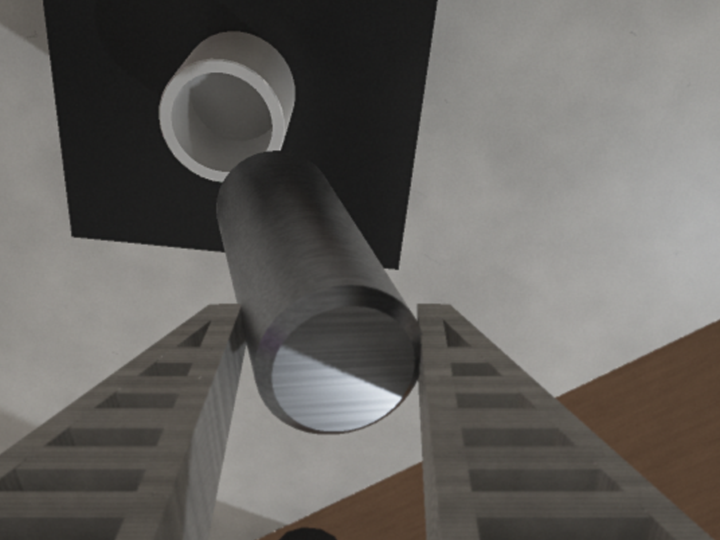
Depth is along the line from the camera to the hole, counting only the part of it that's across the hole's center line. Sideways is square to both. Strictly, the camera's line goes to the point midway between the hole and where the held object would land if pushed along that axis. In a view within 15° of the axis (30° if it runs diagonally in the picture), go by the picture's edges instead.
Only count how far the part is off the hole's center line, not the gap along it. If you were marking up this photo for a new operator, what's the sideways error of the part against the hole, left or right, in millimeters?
Right, 16.5 mm
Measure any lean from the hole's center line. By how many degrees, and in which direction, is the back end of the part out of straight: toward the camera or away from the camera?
10°, toward the camera
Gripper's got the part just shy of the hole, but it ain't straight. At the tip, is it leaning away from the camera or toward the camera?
Away
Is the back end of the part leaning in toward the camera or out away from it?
toward
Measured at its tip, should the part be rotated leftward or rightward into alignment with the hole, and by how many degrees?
Rightward, 12°
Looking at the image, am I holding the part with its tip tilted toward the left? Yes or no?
Yes
